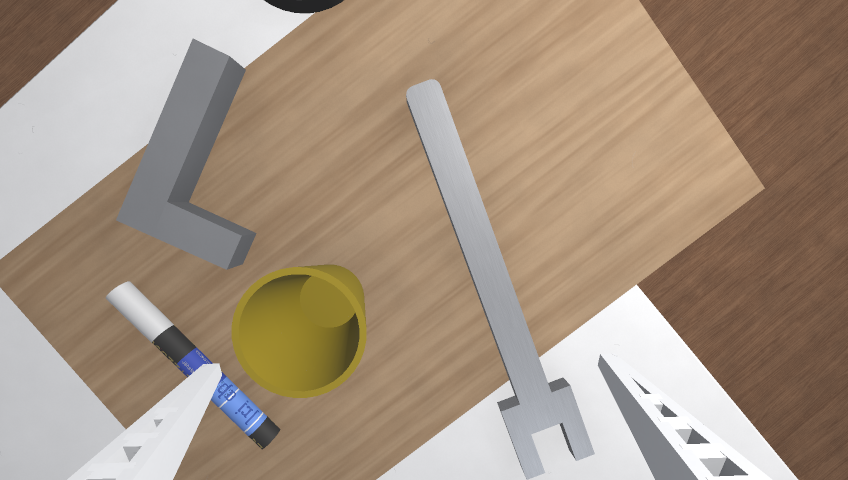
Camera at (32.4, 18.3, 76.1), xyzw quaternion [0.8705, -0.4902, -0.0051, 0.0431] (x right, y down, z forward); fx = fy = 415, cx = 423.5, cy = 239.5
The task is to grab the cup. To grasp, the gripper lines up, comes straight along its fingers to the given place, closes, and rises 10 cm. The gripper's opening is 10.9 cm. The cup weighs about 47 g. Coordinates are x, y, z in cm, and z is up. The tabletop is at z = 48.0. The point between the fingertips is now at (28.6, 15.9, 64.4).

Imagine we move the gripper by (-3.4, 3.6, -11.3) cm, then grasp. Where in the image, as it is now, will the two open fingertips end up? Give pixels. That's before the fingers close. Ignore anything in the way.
(225, 309) and (422, 305)

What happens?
It's held firmly, and lifts cleanly.

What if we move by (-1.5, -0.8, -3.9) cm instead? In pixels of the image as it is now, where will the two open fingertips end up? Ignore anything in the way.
(266, 373) and (549, 365)

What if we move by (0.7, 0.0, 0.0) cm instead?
(233, 348) and (612, 339)
